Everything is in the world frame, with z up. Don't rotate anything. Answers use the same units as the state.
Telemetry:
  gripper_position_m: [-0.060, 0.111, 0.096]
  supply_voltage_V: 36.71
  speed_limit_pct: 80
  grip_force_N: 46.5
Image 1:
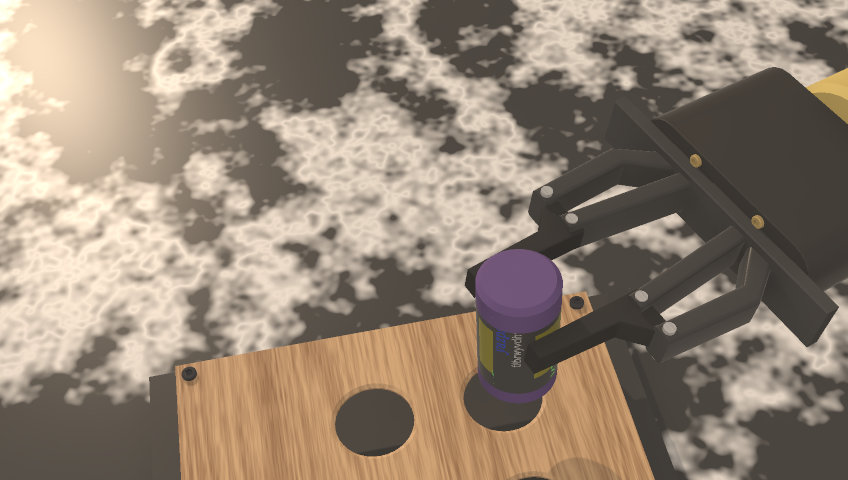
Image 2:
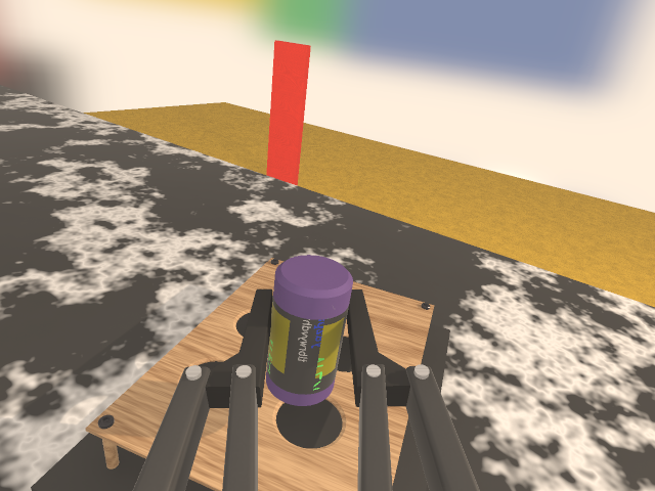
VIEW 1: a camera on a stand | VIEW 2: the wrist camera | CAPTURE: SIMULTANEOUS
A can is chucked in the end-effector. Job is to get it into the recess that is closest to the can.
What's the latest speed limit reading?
80%

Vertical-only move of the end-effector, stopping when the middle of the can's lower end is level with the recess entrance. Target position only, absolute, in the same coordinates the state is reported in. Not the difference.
[-0.060, 0.111, 0.073]

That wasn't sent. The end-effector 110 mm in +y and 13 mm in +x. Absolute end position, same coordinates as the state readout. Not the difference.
[-0.047, 0.221, 0.096]
